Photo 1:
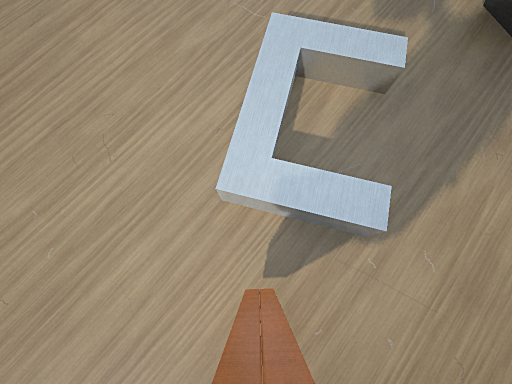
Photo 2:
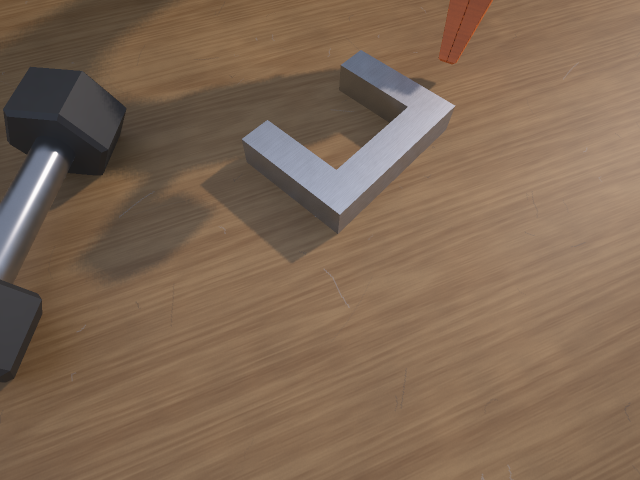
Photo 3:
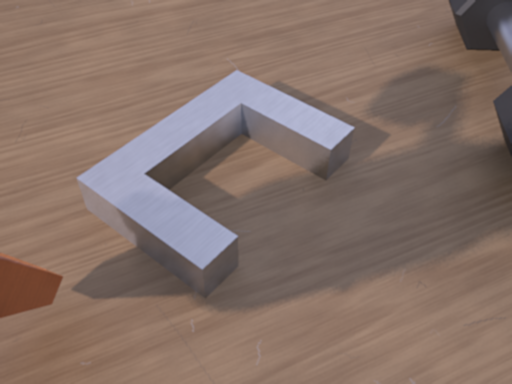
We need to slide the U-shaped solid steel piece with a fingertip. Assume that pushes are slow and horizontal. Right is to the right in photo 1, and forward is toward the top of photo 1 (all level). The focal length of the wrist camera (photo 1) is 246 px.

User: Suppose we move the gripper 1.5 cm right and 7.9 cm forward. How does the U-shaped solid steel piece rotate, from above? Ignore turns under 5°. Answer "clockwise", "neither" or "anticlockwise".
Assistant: neither
